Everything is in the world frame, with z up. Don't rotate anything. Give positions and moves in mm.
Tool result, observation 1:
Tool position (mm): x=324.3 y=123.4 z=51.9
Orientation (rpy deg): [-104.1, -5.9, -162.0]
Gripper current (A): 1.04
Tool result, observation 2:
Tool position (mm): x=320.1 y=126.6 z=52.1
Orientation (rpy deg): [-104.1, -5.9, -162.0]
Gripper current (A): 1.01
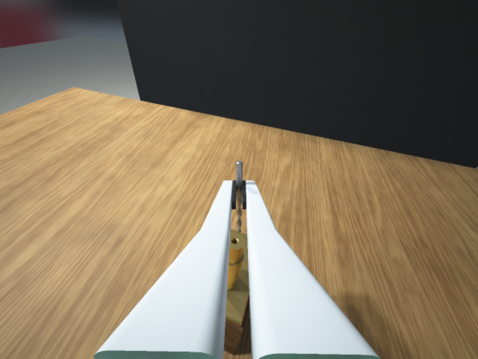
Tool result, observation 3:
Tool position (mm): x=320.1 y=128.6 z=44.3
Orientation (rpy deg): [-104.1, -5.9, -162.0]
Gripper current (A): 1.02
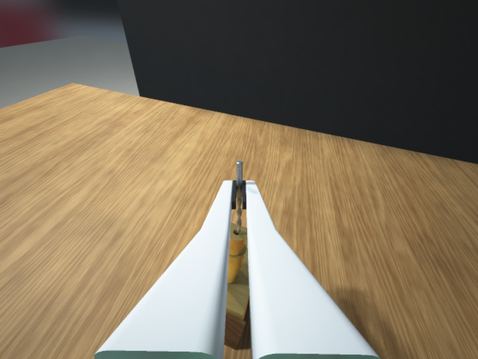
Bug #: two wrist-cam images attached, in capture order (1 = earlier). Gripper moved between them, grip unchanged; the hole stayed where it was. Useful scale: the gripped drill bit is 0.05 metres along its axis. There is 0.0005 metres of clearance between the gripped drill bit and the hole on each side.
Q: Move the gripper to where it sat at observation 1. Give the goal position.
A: x=324.3 y=123.4 z=51.9
